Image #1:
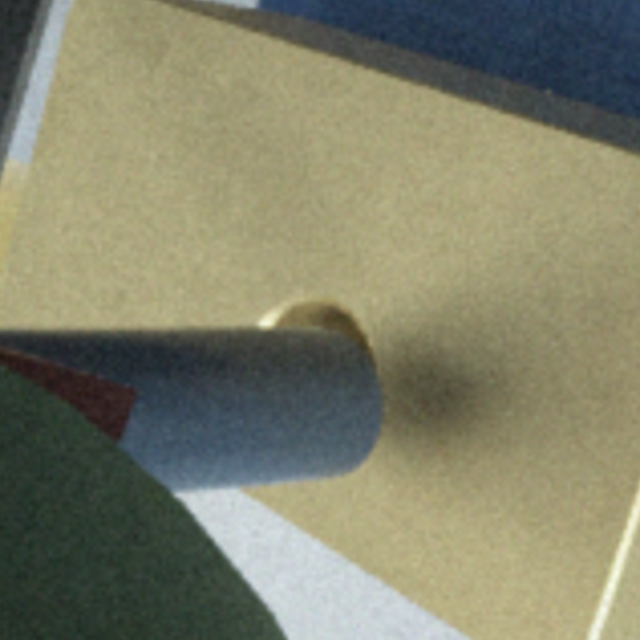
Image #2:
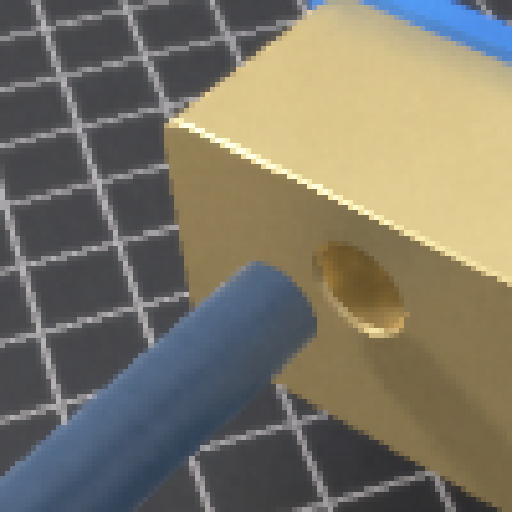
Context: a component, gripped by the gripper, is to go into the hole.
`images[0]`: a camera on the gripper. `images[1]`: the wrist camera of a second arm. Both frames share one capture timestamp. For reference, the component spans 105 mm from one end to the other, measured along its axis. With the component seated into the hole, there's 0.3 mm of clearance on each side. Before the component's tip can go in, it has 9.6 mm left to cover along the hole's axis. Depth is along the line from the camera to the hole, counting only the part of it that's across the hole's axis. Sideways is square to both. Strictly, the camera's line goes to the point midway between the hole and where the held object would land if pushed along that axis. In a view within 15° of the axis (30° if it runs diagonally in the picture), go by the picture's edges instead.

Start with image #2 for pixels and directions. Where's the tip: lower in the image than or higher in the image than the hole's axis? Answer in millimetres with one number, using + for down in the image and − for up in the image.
-7
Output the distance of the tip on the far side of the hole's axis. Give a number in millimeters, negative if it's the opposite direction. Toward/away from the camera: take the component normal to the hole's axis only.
6
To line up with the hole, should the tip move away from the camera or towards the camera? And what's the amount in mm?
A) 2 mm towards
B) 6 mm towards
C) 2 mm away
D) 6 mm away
B
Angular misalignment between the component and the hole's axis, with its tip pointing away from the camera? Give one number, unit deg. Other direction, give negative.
0
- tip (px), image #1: (320, 402)
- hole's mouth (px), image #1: (310, 373)
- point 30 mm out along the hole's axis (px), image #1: (134, 378)
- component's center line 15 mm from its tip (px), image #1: (230, 406)
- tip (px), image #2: (278, 304)
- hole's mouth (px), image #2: (358, 289)
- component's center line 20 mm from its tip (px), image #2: (196, 378)
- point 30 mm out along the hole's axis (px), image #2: (238, 402)
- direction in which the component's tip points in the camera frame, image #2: [0.61, -0.58, 0.54]
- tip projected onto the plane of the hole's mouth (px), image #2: (315, 270)
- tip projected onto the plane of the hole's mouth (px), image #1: (372, 399)
